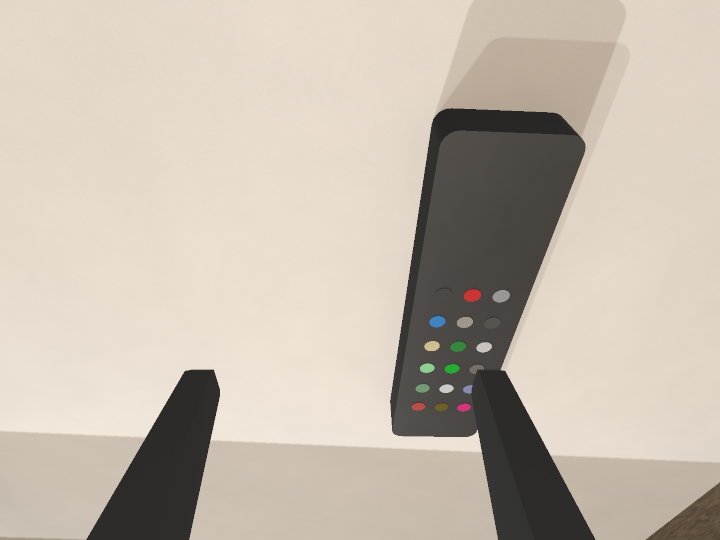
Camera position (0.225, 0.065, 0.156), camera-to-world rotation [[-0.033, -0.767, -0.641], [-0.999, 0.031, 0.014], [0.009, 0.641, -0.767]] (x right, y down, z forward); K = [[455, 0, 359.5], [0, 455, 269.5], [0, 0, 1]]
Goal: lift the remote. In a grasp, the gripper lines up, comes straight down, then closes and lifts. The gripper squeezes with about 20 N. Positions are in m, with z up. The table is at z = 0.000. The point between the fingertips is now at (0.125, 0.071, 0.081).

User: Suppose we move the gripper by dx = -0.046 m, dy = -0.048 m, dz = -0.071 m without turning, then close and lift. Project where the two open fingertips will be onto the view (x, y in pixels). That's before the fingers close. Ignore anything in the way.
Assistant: (384, 310) and (536, 310)

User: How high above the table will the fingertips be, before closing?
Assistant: 0.010 m

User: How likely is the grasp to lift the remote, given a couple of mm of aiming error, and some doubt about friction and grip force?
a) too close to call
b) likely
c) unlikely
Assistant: b

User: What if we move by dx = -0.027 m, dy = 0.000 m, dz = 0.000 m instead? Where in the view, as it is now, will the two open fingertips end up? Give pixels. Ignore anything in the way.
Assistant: (237, 434) and (462, 433)

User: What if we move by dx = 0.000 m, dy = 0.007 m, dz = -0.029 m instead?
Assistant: (215, 304) and (432, 305)

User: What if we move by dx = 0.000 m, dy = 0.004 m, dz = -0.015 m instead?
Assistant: (213, 339) and (449, 339)

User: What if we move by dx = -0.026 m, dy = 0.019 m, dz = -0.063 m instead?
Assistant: (220, 293) and (388, 293)
